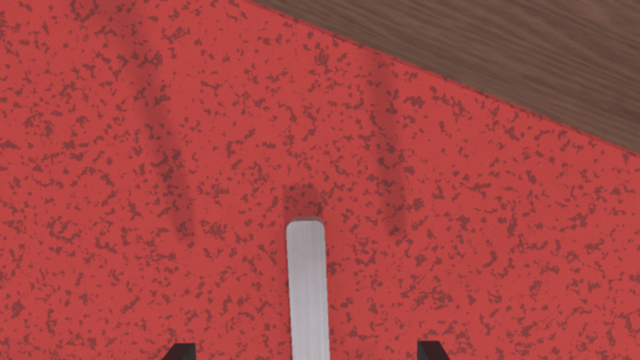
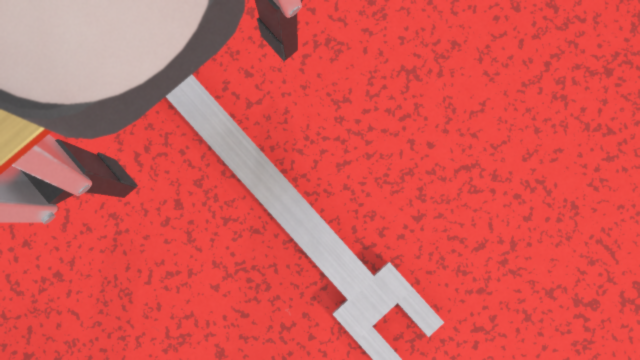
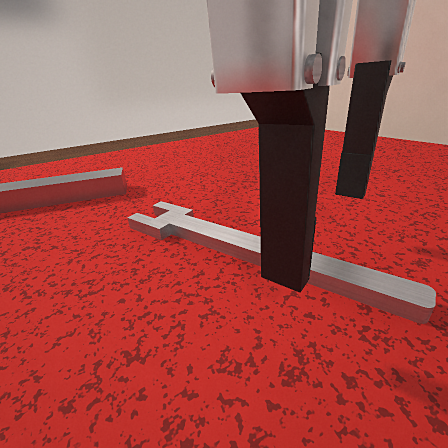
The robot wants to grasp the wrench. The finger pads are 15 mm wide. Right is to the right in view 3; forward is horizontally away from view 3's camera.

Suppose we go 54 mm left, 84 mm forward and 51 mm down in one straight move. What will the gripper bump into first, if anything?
The table
